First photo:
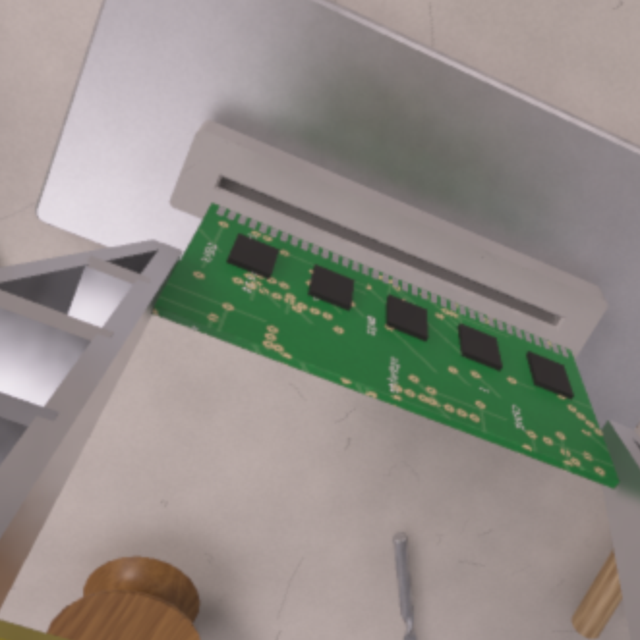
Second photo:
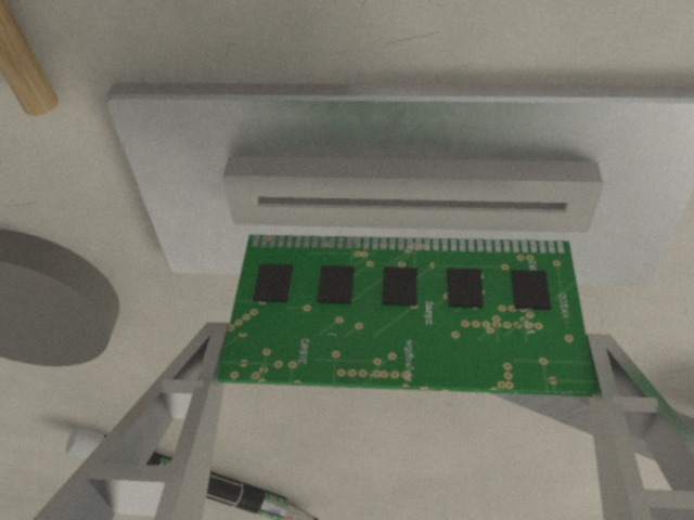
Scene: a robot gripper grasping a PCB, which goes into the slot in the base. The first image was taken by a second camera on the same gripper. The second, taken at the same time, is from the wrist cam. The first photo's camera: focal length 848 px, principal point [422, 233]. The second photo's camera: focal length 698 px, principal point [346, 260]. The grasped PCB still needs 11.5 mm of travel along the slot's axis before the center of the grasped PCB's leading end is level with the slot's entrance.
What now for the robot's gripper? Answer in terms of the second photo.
It's lined up and straight, so push it straight in.
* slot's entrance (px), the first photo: [396, 256]
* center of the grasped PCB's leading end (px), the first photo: [397, 282]
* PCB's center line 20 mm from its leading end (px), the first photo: [398, 335]
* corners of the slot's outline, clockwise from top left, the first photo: [225, 179], [558, 317], [552, 326], [221, 189]
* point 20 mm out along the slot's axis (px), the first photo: [397, 302]
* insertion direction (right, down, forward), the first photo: [-0.04, -0.39, 0.92]
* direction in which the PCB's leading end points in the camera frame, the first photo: [-0.03, -0.39, 0.92]
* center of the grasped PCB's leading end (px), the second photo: [406, 239]
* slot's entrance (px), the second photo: [407, 204]
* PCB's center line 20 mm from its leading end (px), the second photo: [404, 308]
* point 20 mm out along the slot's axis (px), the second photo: [405, 267]
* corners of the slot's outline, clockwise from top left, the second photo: [259, 198], [562, 204], [560, 211], [260, 205]
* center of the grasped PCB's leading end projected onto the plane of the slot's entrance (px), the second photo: [407, 204]
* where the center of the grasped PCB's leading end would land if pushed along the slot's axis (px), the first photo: [397, 256]
